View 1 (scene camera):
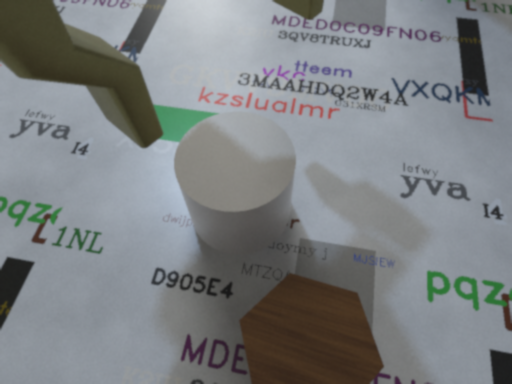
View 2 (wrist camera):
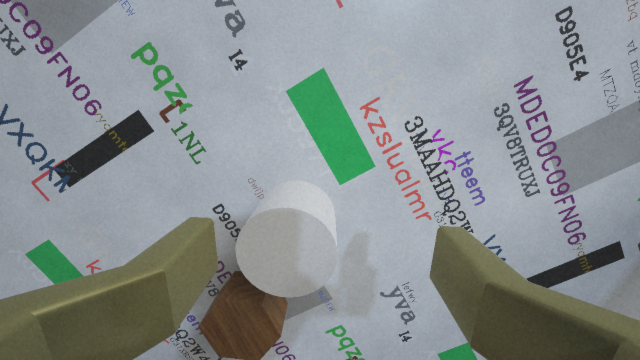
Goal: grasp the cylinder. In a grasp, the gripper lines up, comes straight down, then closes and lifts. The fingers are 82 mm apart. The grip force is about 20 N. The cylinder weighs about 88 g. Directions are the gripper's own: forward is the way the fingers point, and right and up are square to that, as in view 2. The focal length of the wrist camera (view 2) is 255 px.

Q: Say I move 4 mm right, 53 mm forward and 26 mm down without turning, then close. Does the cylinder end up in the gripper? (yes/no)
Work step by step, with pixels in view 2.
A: Open fingertips: [263, 236] and [398, 242]
Their height above the table: 21 mm
Way in: a finger hits the cylinder at [248, 279].
Answer: no
